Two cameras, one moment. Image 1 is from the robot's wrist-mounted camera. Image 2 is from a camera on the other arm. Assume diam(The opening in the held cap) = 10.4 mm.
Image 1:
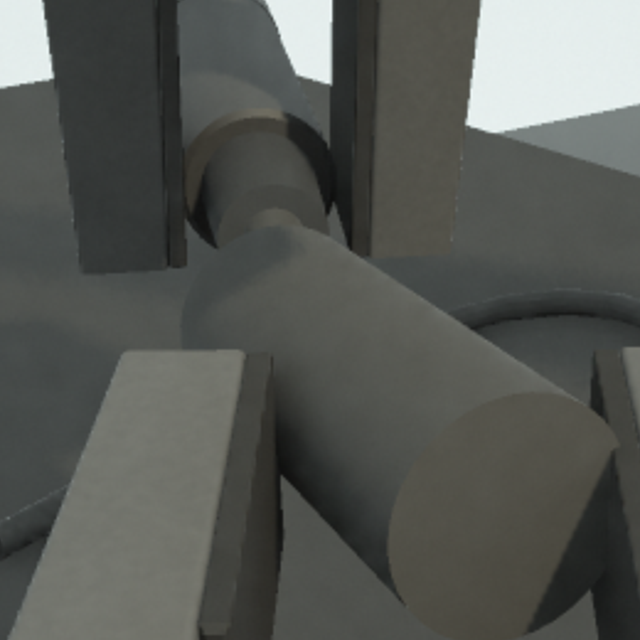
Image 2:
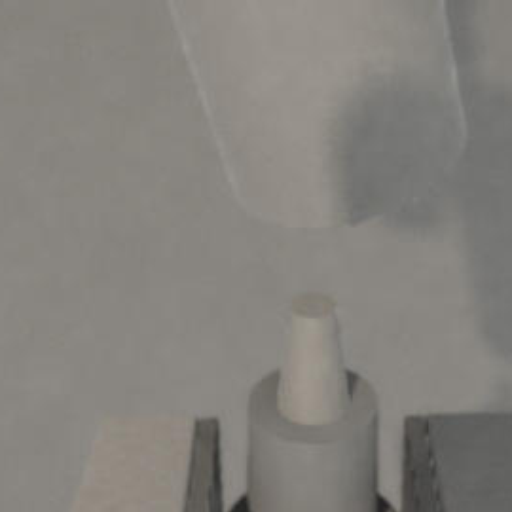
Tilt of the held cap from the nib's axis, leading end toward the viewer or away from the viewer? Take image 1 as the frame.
away
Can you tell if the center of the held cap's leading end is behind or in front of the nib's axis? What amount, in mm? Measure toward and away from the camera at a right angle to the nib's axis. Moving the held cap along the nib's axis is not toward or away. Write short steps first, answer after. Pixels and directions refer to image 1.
Image 1: leading end at (275, 321), nib at (285, 276)
Image 2: leading end at (348, 157), nib at (313, 305)
Let g be the gap along the axis, d the offset away from image 1's camera, and s the offset to the right in image 1
s ≈ -1.6 mm
In image 1 it looks 2.7 mm out along the axis: 0.4 g + 0.92 d + 0.01 s = 2.7
In image 2 it looks 8.3 mm out along the axis: 0.83 g + 0.54 d - 0.14 s = 8.3
Solving: g = 10.9 mm, d = -1.8 mm
Answer: in front, 1.8 mm
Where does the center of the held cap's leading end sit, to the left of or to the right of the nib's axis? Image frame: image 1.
left
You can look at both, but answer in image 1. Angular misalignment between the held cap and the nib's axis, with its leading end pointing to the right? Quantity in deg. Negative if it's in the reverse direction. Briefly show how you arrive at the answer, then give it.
Leading end at (275, 321)
30 mm back along its center line: (477, 491)
If it were straight, that would be at (340, 564)
The difference has a component of 152.3 px to the right
At about 19.54 px/mm, that's 152.3 / 19.54 = 7.8 mm
Its tail end leans asin(7.8 / 30) = 15° that way, so its leading end points to the left
Answer: -15
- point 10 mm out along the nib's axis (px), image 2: (313, 160)
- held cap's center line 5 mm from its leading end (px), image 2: (328, 80)
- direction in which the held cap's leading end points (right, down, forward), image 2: [0.25, 0.67, 0.70]
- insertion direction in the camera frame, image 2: [0.01, 0.76, 0.65]
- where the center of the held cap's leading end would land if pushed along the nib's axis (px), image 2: (344, 317)
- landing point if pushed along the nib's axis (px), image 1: (258, 260)
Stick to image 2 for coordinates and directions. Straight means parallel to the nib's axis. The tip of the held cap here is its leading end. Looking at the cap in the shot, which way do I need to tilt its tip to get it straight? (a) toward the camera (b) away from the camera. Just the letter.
a
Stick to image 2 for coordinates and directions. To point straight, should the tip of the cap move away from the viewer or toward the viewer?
toward
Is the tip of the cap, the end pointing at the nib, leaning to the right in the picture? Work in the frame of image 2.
Yes
